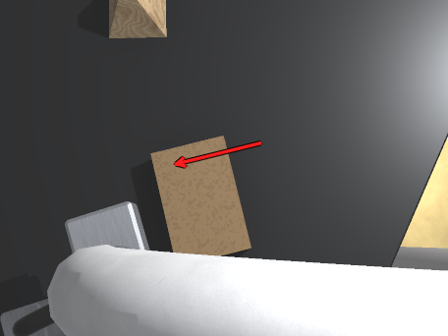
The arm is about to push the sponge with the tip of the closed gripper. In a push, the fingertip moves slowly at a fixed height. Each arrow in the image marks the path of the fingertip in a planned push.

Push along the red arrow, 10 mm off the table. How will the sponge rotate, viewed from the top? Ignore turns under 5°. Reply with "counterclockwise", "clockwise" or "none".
counterclockwise
